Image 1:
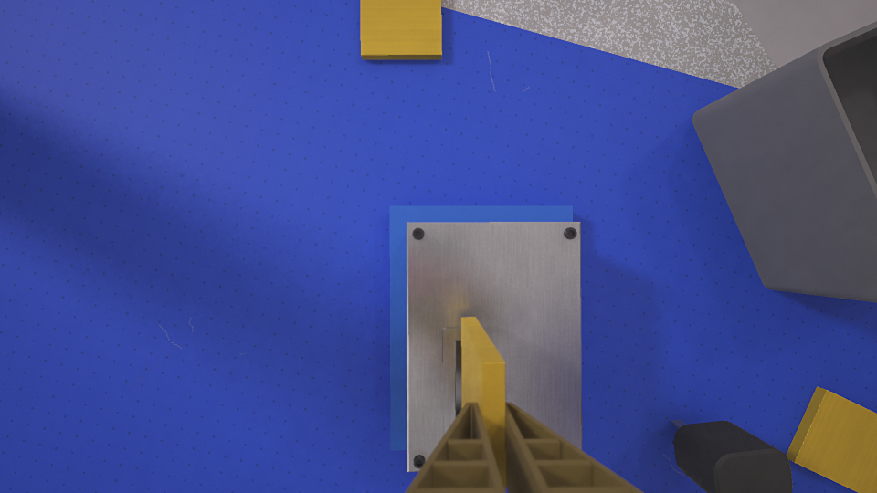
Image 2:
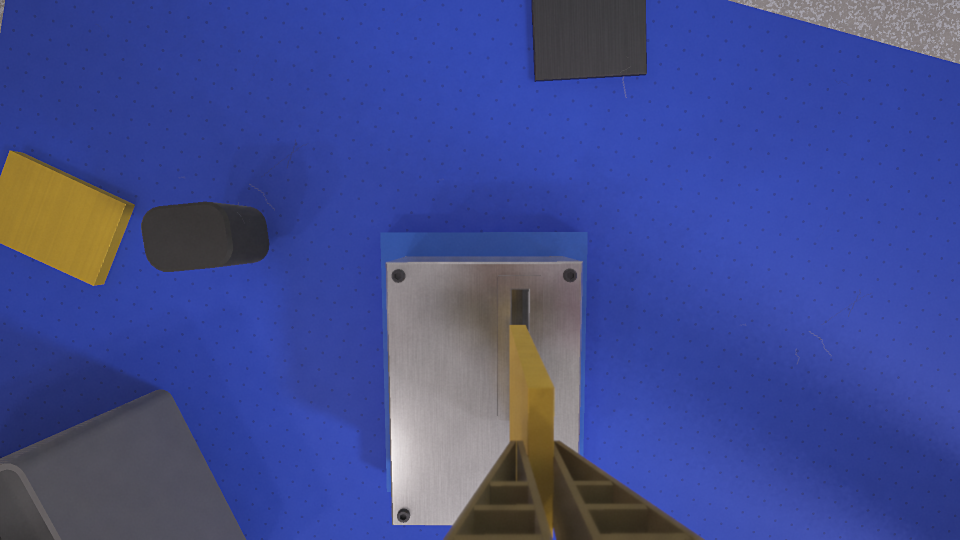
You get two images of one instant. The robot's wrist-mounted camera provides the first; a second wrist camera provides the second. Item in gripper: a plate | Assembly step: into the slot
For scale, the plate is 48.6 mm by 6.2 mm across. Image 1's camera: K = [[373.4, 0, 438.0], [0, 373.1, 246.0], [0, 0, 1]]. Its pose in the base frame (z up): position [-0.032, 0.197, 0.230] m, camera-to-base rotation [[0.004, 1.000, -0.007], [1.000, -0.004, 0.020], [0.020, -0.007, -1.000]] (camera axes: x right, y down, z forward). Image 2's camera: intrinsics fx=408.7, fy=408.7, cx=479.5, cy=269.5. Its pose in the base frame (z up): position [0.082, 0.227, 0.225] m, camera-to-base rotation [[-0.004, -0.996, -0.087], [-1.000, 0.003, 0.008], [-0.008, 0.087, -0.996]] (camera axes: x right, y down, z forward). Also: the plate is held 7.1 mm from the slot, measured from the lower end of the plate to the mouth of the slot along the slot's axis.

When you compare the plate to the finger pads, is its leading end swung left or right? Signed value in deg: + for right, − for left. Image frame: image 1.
-1
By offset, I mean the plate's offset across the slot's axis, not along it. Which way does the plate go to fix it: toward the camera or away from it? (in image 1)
Away from the camera, 12 mm.
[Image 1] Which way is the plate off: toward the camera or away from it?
Toward the camera, 12 mm.
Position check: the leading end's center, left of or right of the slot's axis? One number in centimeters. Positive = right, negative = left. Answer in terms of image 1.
0.5
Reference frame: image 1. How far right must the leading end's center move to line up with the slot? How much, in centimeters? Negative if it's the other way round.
-0.5
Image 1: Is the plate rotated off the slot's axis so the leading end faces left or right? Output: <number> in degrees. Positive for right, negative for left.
0
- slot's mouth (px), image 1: (463, 395)
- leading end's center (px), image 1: (468, 372)
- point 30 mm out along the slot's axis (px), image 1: (470, 426)
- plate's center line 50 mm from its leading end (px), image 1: (485, 427)
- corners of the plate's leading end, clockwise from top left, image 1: (461, 316), (475, 316), (476, 428), (461, 428)
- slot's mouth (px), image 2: (520, 348)
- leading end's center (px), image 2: (517, 385)
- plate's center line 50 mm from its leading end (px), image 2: (532, 451)
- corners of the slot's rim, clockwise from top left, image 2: (511, 289), (528, 289), (528, 406), (511, 406)
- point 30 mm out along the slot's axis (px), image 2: (527, 373)
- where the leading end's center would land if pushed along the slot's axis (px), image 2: (515, 378)
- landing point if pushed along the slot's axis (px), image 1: (467, 367)
